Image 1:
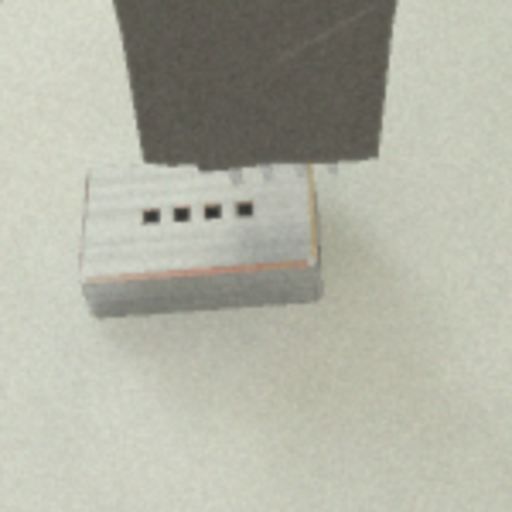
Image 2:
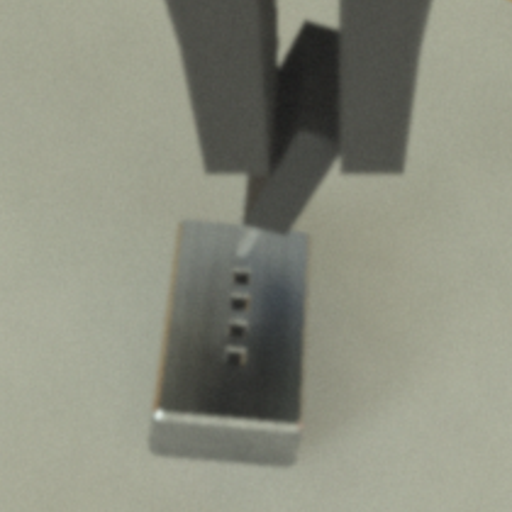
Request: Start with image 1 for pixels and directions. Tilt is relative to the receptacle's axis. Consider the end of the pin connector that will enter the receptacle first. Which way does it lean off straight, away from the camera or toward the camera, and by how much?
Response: Away from the camera, 12°
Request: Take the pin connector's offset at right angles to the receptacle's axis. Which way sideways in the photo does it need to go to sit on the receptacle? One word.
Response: left
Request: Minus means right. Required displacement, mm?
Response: 8 mm
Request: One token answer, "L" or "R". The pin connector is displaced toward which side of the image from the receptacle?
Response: R
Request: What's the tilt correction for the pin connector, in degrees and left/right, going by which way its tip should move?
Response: 7° left
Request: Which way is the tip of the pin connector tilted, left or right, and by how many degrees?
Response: Right, 7 degrees
